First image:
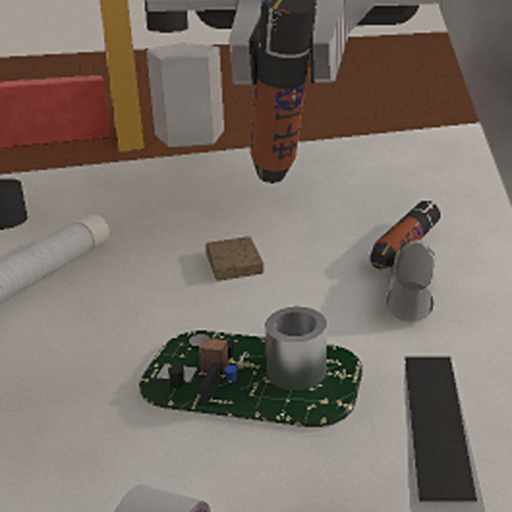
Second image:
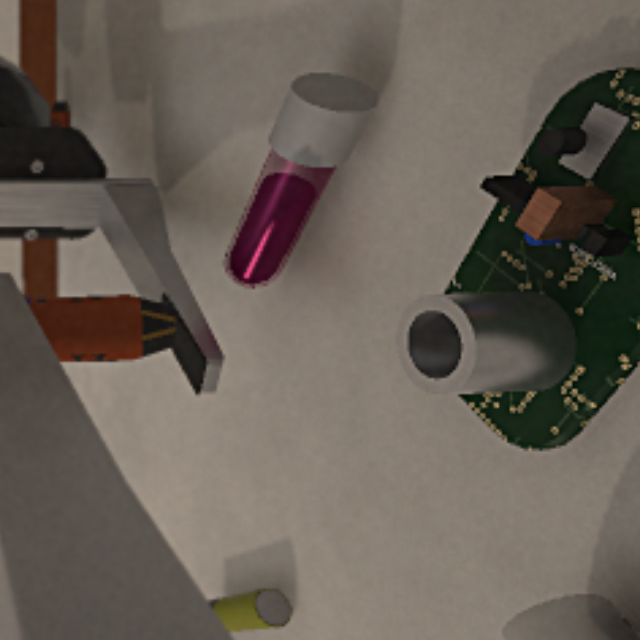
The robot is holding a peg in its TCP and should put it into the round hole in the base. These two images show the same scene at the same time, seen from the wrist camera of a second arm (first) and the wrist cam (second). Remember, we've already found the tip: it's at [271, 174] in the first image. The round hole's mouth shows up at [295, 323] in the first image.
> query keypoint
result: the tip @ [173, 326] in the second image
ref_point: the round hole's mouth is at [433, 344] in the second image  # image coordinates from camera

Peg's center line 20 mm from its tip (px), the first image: [277, 108]
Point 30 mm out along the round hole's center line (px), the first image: [293, 228]
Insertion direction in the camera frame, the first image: [-0.01, 0.92, 0.38]
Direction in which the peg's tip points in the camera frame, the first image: [-0.15, 0.78, 0.61]
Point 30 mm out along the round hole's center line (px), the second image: [260, 352]
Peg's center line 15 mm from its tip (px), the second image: [81, 329]
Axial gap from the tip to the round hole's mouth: 4.57 cm
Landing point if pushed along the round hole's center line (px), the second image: [441, 314]
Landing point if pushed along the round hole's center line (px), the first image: [276, 325]

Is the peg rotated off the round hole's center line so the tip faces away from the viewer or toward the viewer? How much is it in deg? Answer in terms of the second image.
17° toward

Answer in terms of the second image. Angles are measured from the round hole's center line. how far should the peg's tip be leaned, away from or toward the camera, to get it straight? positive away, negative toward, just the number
+17°

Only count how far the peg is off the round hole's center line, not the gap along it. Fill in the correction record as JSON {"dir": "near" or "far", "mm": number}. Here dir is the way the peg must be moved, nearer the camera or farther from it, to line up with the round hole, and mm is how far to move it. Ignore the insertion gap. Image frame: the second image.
{"dir": "far", "mm": 2.3}

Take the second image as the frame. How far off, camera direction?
2.3 mm too close to the camera.
